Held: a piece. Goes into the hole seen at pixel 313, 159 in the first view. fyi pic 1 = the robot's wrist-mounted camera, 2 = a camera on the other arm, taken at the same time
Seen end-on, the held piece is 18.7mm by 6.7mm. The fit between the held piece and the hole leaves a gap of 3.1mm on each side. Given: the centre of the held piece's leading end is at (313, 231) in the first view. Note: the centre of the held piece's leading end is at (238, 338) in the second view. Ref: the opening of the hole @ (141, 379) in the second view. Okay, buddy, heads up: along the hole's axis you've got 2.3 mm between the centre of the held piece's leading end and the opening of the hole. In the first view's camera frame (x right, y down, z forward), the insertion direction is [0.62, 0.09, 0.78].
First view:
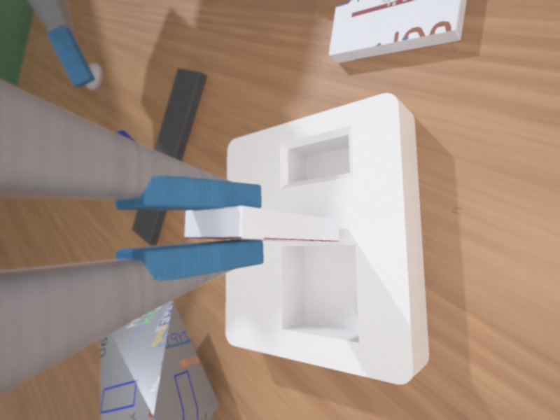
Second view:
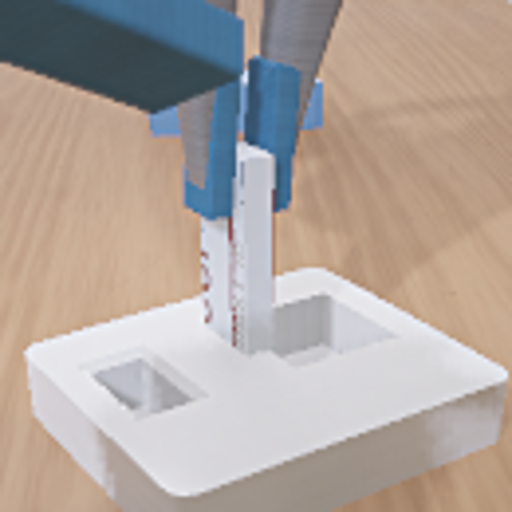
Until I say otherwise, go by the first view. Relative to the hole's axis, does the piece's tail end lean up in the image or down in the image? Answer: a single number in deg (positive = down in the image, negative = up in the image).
0
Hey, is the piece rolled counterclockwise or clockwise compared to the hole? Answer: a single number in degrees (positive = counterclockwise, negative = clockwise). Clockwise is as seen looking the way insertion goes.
-2
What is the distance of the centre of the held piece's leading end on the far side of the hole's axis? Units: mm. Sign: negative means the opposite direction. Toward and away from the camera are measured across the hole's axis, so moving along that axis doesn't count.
-8.2
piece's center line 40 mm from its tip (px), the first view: (222, 224)
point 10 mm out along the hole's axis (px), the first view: (296, 152)
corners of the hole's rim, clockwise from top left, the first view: (284, 148), (345, 132), (347, 171), (284, 182)
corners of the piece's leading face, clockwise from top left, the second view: (204, 327), (230, 320), (274, 350), (247, 357)
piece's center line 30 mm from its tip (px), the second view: (235, 208)
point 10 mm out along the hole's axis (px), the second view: (138, 337)
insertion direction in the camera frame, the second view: [-0.02, 0.81, 0.58]
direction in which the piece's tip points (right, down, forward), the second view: [-0.01, 0.82, 0.57]
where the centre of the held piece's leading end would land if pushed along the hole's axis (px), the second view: (238, 347)
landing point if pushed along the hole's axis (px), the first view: (317, 231)
